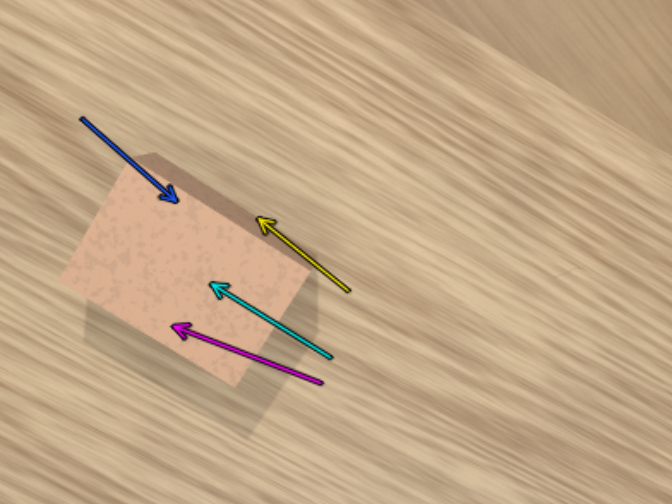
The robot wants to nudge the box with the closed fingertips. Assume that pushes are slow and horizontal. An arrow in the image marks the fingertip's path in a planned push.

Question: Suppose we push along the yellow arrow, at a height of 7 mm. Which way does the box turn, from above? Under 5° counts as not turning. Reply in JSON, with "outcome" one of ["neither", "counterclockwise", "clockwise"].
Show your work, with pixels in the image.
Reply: The push goes from (348, 290) to (259, 219).
In the image, it goes mostly left.
The center of mass is at (194, 267). Projected to the push's height, it's at (198, 262).
The push's line passes above the center of mass.
Pushing left, above the center of mass, turns it counterclockwise.
Answer: {"outcome": "counterclockwise"}
